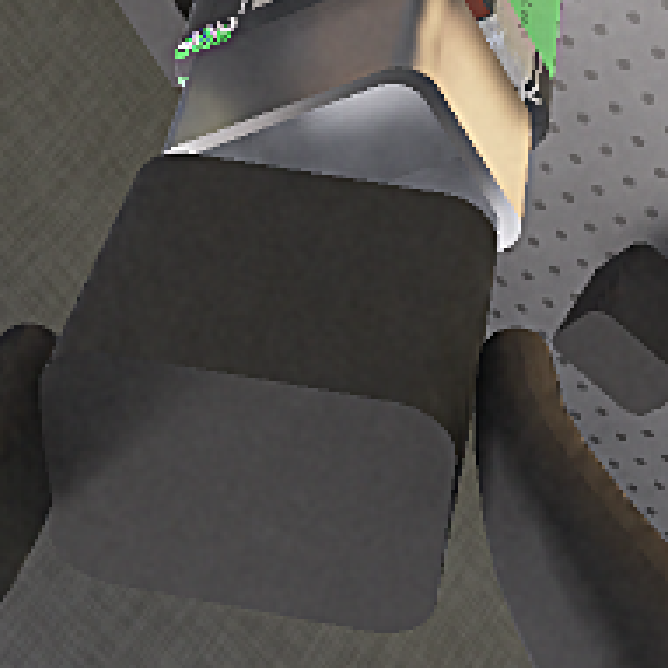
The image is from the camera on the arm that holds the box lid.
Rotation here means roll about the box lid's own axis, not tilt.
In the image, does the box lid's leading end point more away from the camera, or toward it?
Away

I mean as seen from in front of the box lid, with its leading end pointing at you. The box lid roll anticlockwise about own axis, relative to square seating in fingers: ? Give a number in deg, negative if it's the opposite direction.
3.8

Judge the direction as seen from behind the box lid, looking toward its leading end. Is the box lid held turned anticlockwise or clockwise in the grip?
Clockwise

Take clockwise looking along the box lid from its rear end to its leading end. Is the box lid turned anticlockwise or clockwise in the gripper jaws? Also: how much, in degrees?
Clockwise, 3.8 degrees
